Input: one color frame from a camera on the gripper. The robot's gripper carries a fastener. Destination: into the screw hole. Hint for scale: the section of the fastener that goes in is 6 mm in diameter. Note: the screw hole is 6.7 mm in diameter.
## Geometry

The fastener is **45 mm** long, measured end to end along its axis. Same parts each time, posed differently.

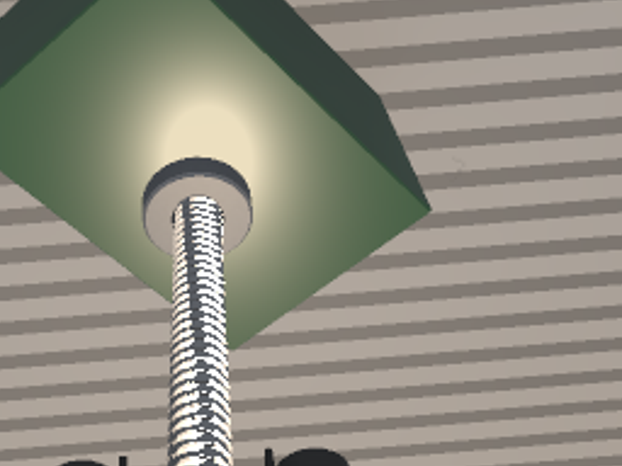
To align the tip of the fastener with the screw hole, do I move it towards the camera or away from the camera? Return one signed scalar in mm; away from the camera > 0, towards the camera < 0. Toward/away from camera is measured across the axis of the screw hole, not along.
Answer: 1.3

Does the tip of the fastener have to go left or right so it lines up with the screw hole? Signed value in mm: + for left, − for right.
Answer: 0.1

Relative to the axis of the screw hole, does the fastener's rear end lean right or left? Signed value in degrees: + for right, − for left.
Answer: -2
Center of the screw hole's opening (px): x=197, y=219

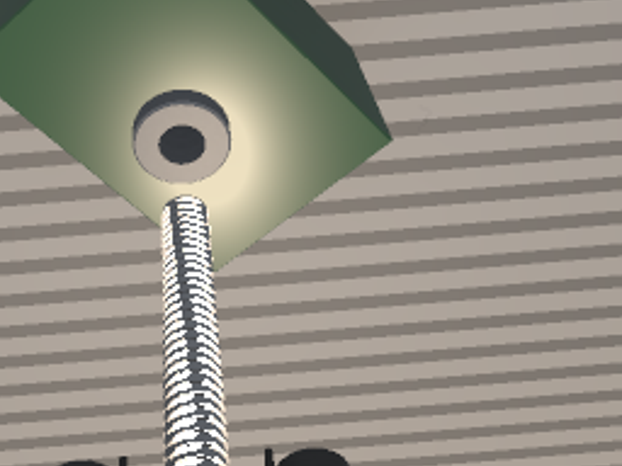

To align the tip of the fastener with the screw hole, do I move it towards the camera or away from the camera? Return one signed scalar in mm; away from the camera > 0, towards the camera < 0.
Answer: 0.0

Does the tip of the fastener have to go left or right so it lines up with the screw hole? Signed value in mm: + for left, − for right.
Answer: 0.0

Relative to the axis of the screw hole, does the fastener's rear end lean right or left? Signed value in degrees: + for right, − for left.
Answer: 0
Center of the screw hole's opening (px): x=182, y=144
